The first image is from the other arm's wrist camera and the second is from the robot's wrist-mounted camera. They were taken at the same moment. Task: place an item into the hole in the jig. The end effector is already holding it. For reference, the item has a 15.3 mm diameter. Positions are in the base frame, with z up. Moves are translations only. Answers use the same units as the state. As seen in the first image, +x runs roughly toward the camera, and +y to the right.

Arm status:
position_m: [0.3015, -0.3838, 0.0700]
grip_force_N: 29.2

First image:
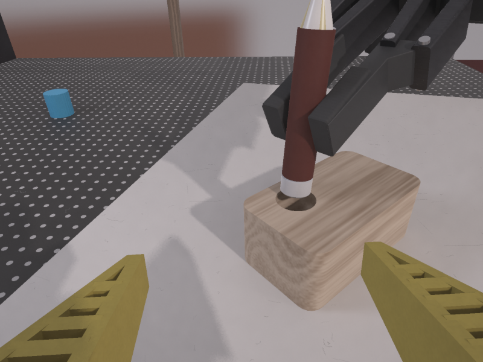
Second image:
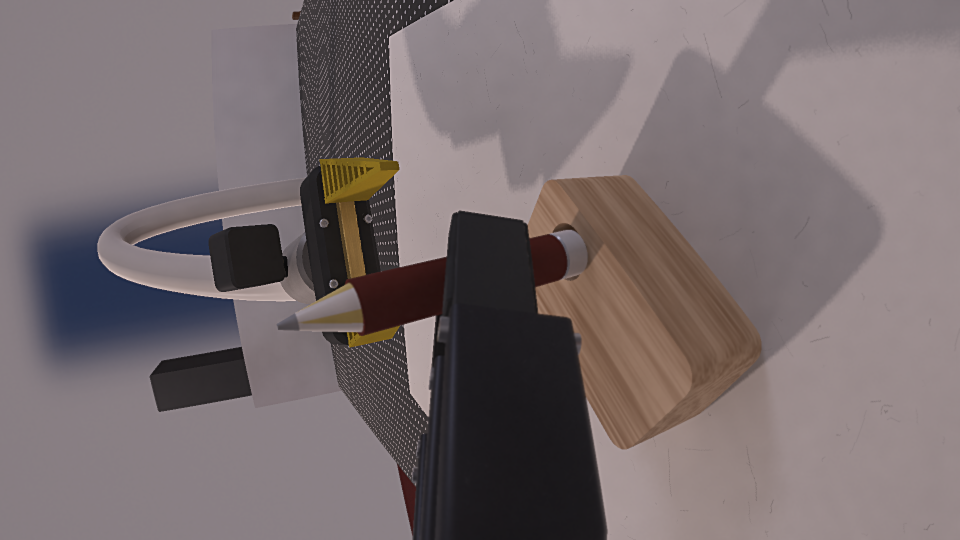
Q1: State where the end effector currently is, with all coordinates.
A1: [0.3015, -0.3838, 0.0700]

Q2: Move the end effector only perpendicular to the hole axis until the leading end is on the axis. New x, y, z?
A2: [0.3070, -0.3839, 0.0700]
